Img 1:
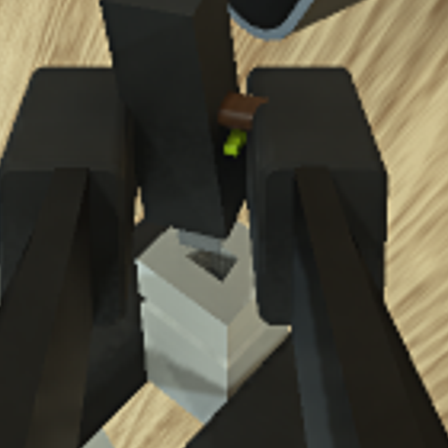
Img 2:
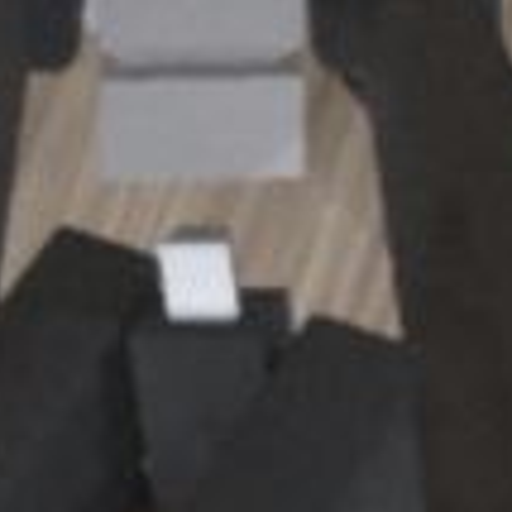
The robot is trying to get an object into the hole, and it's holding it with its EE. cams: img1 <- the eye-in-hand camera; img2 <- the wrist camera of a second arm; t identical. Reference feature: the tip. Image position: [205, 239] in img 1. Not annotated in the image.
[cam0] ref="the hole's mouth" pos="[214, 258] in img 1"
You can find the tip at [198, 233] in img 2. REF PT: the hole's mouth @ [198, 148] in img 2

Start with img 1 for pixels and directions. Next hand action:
Tilt the object's rear end 5 degrees to the right and 5 degrees toward the viewer, pivoting on its tip. Roll it 20 degrees clockwise, as seen from its rear end. Shift the object 0.8 mm to the right and 1.0 mm away from the viewer. Then slide it straight in.

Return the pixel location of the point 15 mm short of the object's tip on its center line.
[185, 123]

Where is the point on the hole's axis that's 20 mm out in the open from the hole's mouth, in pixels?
[211, 122]

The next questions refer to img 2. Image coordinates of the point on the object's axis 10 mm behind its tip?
[222, 394]

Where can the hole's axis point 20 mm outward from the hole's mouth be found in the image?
[200, 472]

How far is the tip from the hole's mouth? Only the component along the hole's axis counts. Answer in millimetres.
4.6 mm

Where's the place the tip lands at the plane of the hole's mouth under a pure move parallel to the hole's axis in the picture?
[198, 156]

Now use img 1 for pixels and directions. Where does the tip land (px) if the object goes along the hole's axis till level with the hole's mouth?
[206, 267]

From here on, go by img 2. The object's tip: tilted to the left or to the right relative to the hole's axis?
left

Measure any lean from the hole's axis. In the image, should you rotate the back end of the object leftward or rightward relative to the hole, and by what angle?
Leftward, 7°
